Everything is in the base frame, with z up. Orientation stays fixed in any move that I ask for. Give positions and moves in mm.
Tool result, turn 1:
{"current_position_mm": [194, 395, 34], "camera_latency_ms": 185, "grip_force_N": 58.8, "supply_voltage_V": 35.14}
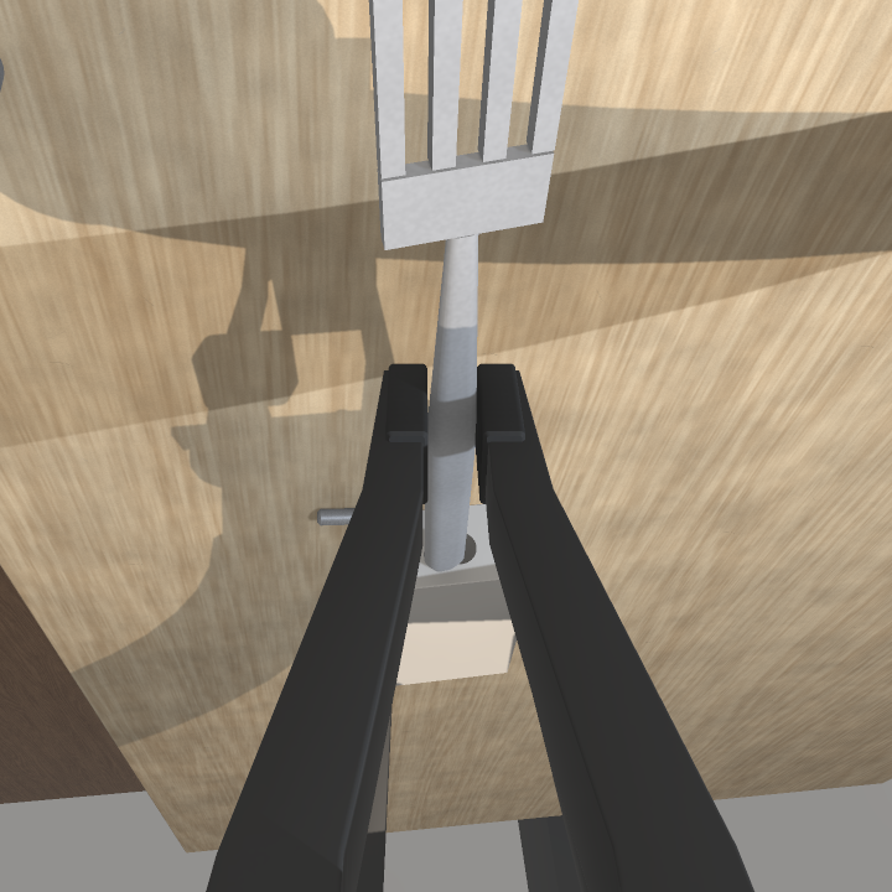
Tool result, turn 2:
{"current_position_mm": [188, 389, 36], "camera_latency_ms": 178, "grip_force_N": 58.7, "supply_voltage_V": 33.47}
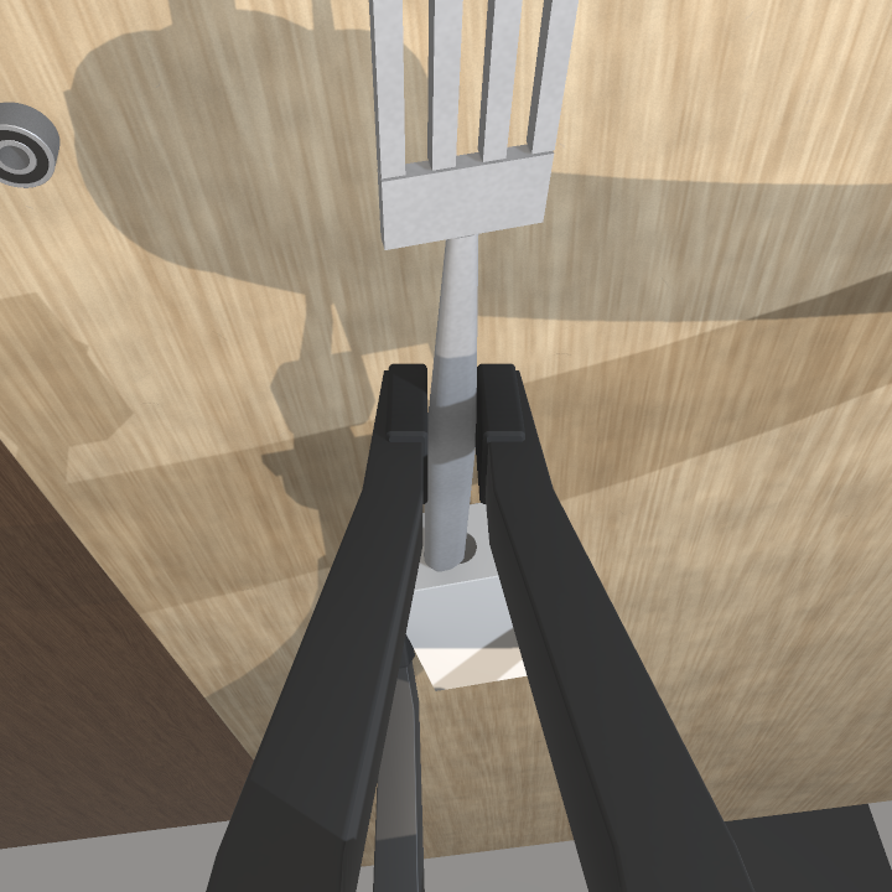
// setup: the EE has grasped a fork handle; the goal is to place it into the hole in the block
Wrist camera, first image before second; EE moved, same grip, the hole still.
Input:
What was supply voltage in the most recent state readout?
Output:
33.47 V
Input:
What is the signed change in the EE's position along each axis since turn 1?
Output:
[-6, -6, 2]
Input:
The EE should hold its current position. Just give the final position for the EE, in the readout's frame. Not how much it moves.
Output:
[188, 389, 36]
